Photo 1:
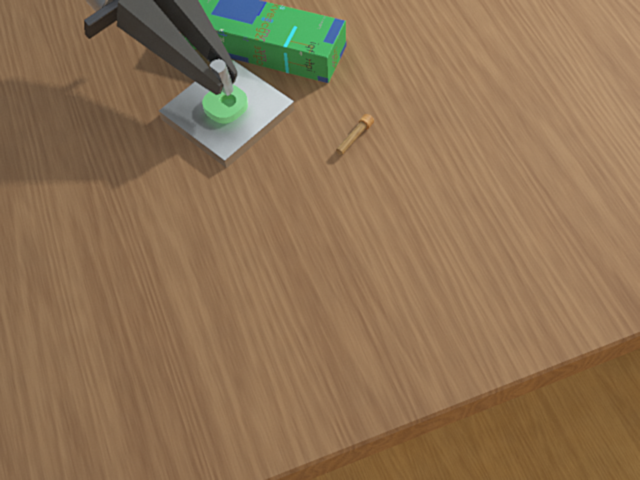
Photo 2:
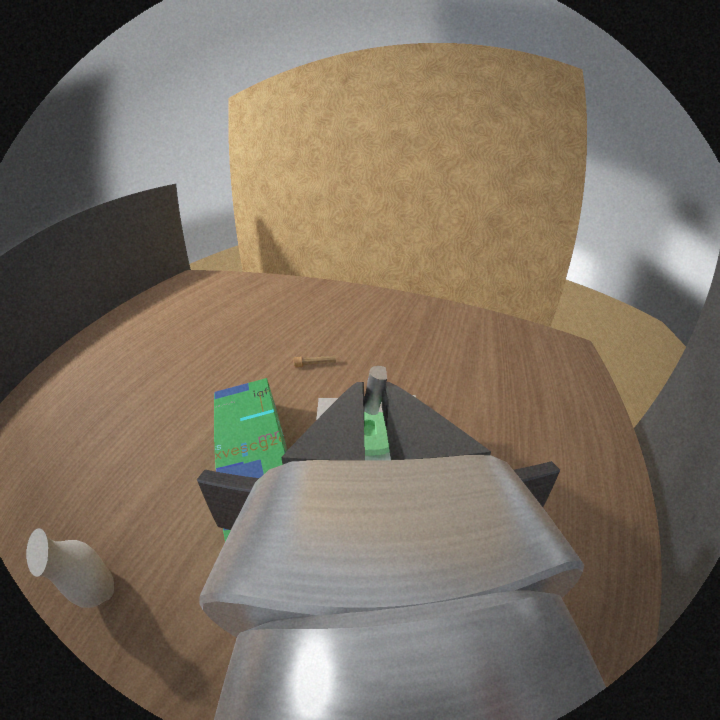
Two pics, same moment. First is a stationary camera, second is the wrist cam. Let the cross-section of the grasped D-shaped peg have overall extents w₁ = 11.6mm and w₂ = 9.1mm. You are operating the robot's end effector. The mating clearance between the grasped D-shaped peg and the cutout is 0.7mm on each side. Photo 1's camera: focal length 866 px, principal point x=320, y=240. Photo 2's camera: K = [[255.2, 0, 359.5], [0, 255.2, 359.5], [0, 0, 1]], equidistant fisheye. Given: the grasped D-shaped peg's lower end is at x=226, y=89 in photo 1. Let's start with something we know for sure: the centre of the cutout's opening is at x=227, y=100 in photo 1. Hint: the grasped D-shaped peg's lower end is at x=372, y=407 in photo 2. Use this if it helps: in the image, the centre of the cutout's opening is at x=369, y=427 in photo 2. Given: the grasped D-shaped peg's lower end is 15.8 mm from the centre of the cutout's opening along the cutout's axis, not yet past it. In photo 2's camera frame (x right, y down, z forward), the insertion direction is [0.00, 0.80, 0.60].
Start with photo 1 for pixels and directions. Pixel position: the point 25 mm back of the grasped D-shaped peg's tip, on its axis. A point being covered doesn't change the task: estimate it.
x=218, y=68
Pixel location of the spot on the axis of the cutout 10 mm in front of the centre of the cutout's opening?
x=225, y=91
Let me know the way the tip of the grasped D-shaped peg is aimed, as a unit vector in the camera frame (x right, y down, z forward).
[0.12, 0.44, 0.89]
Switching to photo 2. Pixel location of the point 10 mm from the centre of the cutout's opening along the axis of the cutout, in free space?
x=369, y=417
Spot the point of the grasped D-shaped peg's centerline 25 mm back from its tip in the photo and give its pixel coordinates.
x=379, y=376
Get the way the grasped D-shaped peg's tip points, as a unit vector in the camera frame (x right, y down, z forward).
[-0.13, 0.80, 0.59]
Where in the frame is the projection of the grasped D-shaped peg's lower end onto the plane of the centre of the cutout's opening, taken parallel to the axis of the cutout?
x=371, y=424
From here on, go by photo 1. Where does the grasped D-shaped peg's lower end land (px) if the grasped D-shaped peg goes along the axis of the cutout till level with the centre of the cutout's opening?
x=228, y=103
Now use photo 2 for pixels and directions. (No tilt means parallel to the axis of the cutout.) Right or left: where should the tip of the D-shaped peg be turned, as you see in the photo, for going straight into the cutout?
right
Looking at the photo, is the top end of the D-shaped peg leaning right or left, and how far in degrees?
Right, 7°
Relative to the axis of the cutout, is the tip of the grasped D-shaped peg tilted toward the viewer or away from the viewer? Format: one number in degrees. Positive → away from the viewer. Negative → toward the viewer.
-1
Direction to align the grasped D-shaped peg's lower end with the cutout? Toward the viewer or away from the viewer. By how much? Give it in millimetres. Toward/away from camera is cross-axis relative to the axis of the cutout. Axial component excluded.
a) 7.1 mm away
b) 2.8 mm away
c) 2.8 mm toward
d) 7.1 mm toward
c
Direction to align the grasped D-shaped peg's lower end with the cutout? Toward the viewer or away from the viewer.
toward
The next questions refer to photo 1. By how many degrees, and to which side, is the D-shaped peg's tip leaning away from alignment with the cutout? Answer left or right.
6 degrees, right
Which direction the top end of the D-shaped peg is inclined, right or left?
It is inclined to the left.
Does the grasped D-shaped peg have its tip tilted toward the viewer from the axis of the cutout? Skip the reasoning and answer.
no
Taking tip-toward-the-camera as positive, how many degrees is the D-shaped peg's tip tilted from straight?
-5 degrees
